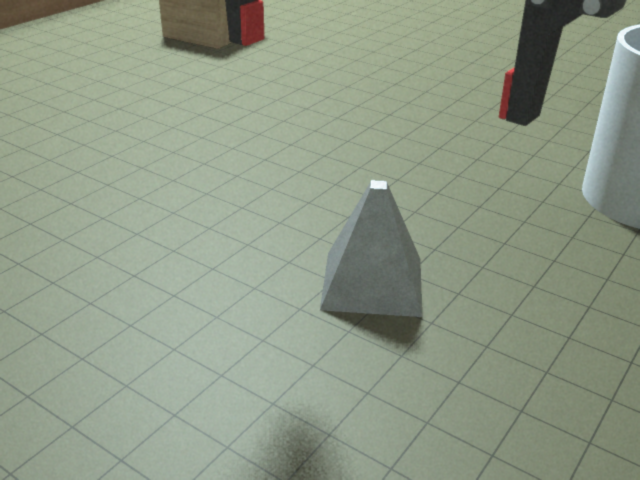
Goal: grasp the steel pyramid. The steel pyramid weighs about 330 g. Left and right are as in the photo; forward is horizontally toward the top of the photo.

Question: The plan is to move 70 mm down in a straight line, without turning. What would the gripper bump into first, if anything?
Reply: Nothing
